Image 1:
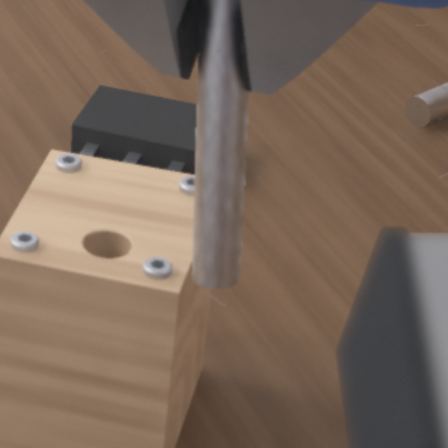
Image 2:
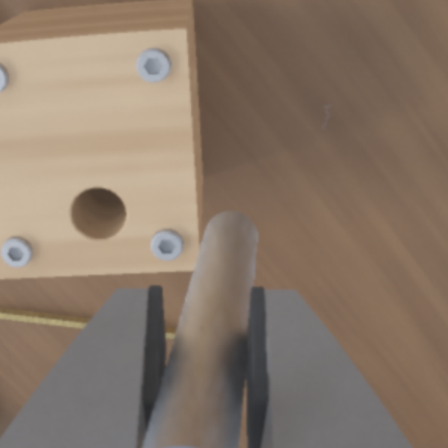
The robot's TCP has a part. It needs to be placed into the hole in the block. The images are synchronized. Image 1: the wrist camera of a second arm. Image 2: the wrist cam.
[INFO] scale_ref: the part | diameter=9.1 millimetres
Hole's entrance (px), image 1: (107, 243)
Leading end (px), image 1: (215, 277)
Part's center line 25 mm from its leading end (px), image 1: (220, 158)
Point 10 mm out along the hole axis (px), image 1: (110, 201)
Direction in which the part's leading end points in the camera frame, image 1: [0.05, 0.88, 0.47]
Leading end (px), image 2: (231, 236)
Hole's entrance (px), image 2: (98, 214)
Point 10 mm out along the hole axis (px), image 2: (90, 236)
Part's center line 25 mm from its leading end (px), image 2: (221, 290)
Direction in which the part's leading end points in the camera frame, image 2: [0.11, -0.37, 0.92]
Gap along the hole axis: 0.7 mm
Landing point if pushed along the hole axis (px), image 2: (231, 234)
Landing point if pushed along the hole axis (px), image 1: (215, 279)

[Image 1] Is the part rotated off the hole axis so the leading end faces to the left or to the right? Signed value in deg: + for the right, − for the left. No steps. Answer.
3.5

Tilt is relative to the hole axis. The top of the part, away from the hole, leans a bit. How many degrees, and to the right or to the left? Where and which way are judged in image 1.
3.5° to the left

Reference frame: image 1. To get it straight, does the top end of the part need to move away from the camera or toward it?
Toward

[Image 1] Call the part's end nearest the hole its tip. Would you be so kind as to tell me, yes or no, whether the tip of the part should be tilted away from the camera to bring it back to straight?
Yes

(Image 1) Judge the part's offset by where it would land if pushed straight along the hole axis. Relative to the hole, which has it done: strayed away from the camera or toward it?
toward

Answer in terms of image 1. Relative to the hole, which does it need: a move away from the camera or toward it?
away
